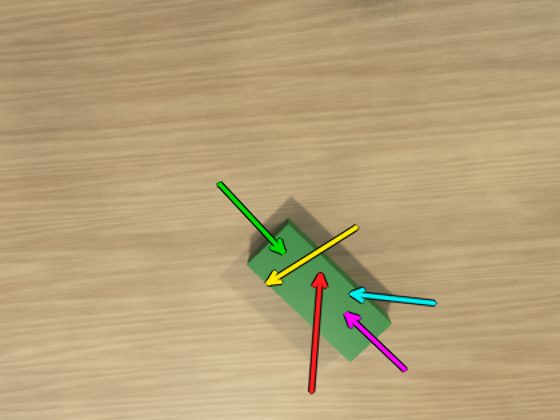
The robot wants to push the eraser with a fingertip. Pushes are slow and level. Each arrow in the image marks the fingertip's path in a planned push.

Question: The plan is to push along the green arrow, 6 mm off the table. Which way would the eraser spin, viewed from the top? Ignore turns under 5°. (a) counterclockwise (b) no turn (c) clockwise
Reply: b
